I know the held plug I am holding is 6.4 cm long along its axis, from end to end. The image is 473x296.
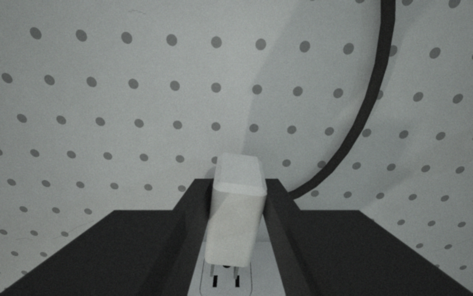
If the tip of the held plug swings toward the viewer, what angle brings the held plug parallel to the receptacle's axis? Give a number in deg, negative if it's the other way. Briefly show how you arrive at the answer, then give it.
Tip at (223, 264)
50 mm back along its center line: (236, 193)
If it were straight, that would be at (221, 191)
The difference has a component of 1.2 px toward the viewer
At about 1.27 px/mm, that's 1.2 / 1.27 = 0.9 mm
Its tail end leans asin(0.9 / 50) = 1° that way, so its tip points away from the viewer
So: 1
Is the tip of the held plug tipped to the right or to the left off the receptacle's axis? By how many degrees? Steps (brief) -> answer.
Tip at (223, 264)
50 mm back along its center line: (236, 193)
If it were straight, that would be at (221, 191)
The difference has a component of 14.9 px to the right
At about 2.11 px/mm, that's 14.9 / 2.11 = 7.1 mm
Its tail end leans asin(7.1 / 50) = 8° that way, so its tip points to the left
So: 8° left
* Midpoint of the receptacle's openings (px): (226, 272)
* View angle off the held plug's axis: 37°
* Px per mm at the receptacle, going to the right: 1.7
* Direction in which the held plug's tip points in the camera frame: [-0.14, 0.89, 0.42]
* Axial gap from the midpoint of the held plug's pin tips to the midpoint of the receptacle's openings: 9.5 mm
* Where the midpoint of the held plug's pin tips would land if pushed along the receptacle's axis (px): (224, 275)
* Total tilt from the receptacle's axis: 8°
